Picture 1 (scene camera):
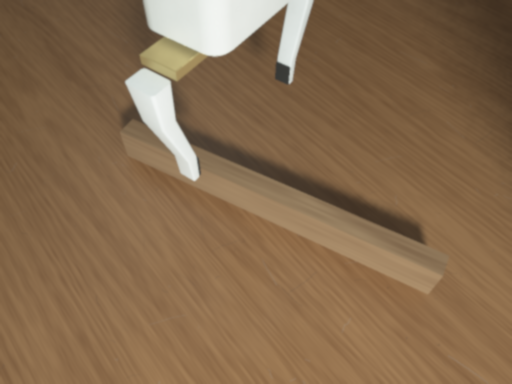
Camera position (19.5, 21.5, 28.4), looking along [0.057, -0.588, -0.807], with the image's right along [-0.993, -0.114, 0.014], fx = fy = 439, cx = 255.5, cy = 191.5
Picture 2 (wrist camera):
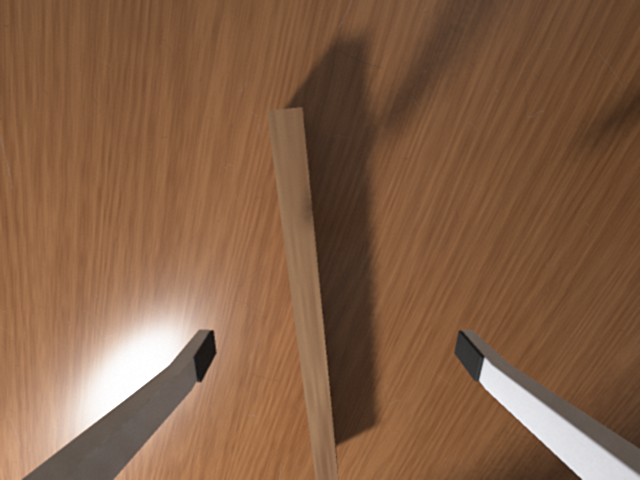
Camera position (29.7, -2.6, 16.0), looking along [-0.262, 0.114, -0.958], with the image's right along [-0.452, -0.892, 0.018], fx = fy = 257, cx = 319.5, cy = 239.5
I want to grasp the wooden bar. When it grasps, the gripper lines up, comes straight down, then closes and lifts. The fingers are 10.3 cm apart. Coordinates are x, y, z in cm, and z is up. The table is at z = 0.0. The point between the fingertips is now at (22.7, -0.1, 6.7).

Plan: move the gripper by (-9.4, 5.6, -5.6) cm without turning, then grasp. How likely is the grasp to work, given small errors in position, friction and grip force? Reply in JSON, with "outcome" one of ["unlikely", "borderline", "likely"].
{"outcome": "likely"}
